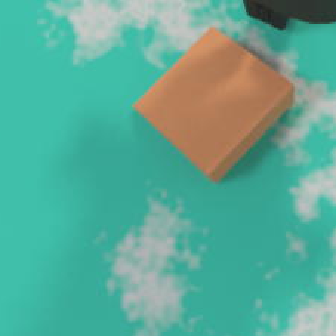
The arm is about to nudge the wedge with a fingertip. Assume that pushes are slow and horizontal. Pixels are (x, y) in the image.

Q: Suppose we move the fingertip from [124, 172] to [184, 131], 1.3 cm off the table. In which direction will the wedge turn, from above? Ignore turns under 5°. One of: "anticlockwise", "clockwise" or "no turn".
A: no turn
